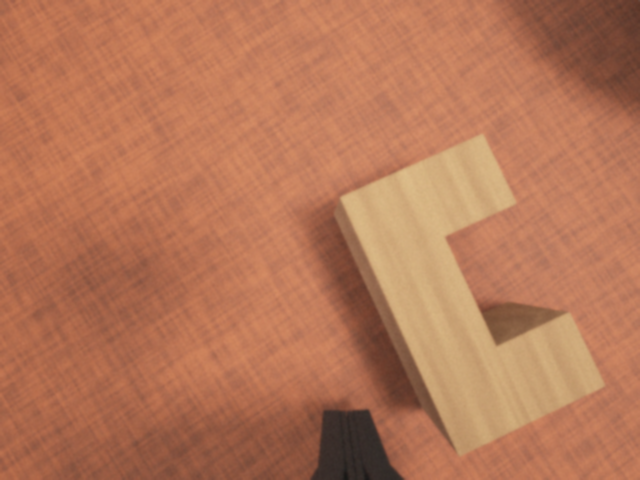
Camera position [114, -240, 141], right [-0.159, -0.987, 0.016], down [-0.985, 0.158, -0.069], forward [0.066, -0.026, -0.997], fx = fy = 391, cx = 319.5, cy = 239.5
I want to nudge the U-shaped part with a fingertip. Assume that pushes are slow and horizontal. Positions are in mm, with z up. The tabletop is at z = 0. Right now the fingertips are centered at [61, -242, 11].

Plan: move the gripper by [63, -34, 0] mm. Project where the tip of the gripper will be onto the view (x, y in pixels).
[414, 222]

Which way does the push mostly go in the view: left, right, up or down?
up

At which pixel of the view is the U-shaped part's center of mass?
[441, 291]

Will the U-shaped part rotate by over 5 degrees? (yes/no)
yes

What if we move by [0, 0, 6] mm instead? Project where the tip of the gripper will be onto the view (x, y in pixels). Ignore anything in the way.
[348, 437]

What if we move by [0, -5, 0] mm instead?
[361, 426]

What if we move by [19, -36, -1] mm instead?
[443, 349]

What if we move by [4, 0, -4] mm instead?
[343, 410]
